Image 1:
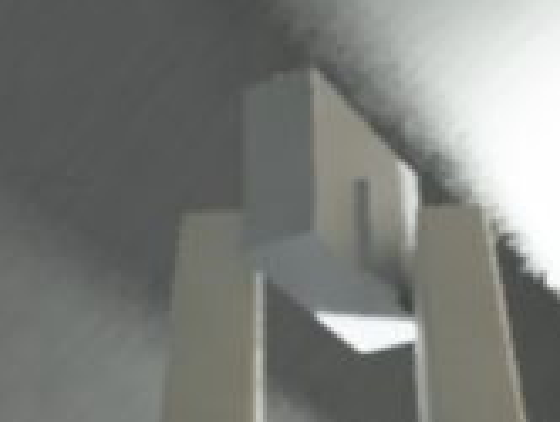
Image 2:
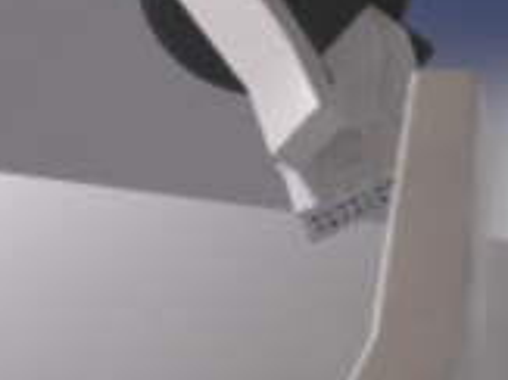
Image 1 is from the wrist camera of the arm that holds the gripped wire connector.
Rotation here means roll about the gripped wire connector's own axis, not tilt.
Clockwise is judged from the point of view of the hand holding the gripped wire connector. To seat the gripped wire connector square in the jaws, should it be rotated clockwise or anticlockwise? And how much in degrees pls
Clockwise, 28 degrees
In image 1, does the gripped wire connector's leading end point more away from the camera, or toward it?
Away
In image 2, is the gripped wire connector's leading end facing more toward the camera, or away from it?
Toward
